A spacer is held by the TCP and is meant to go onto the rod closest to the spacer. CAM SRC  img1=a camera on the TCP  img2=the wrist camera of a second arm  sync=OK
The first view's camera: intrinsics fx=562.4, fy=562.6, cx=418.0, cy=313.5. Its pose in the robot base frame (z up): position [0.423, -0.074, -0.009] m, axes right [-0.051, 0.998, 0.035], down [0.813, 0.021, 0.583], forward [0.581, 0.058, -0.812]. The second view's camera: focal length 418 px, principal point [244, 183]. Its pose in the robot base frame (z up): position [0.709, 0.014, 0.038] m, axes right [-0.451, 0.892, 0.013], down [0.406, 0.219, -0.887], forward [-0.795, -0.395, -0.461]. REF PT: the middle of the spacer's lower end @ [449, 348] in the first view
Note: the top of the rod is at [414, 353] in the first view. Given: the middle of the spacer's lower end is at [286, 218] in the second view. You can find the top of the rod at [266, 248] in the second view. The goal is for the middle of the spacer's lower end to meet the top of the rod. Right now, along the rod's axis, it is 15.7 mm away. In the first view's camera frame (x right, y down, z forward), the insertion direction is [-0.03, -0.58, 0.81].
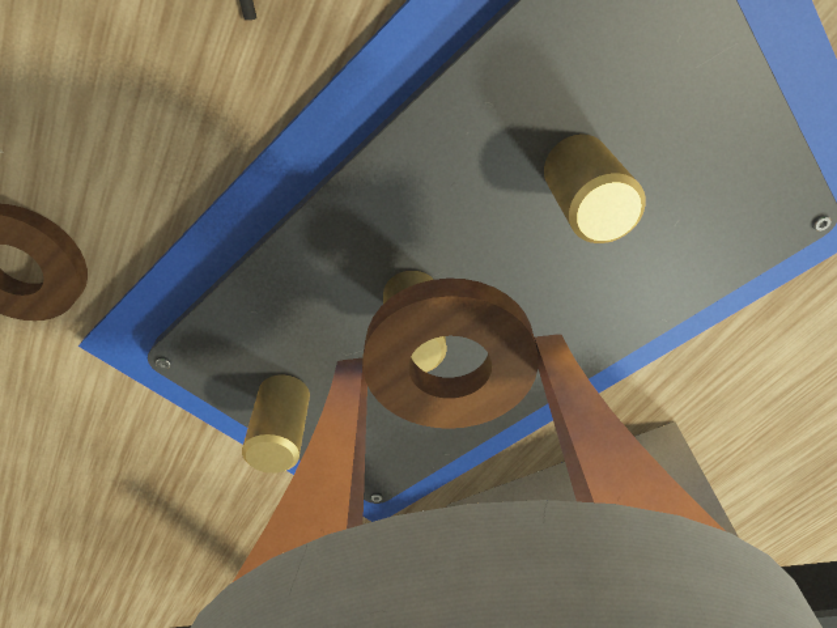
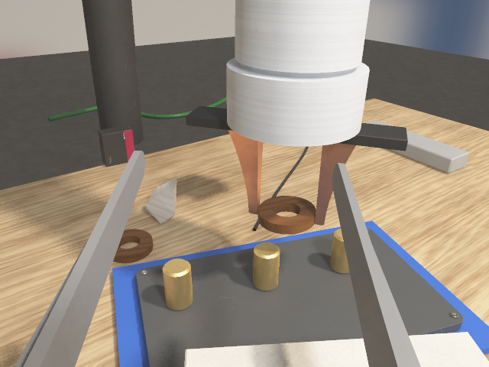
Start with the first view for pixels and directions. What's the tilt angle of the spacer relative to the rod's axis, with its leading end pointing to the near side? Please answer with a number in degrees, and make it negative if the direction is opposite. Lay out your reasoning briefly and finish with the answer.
If it were straight, the spacer would be seen about 39° from end-on
It's seen about 40° from end-on
Its tail end leans 40 - 39 = 1° to the far side, so its leading end points to the near side
So: 1
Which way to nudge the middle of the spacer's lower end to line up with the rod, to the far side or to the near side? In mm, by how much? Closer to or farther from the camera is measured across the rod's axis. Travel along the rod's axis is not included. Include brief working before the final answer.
The first view: leading end at [449, 348], rod at [414, 353]
The second view: leading end at [286, 218], rod at [266, 248]
Let g be the gap along the axis, d the offset away from the first view's camera, and s the offset to the right in the first view
s ≈ 8.1 mm
In the first view it looks -0.8 mm out along the axis: 0.64 g + 0.77 d - 0.03 s = -0.8
In the second view it looks 19.2 mm out along the axis: 0.81 g - 0.57 d - 0.16 s = 19.2
Solving: g = 15.6 mm, d = -13.7 mm
So: far side, 13.7 mm
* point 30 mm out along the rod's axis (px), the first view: [418, 445]
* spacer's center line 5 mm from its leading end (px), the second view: [286, 211]
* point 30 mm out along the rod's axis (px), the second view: [268, 207]
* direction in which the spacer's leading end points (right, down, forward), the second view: [0.04, 0.89, 0.45]
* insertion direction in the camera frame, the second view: [-0.01, 0.89, 0.46]
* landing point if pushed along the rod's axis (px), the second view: [285, 239]
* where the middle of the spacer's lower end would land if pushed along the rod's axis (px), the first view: [443, 306]
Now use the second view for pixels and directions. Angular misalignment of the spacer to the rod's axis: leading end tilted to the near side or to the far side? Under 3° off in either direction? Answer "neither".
neither
